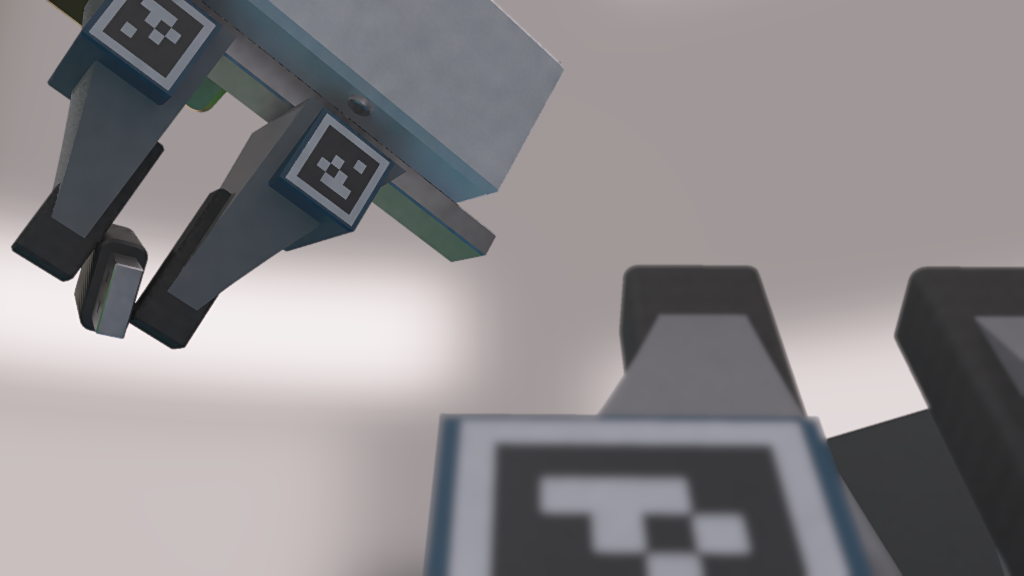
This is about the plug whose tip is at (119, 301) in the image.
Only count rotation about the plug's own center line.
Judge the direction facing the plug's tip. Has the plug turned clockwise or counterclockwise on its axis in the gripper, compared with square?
counterclockwise
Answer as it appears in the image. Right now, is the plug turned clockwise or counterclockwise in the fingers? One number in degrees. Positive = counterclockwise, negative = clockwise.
20
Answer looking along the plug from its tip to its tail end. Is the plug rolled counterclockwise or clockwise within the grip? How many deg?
20° counterclockwise
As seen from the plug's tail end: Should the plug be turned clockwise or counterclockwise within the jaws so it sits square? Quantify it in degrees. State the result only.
20° counterclockwise
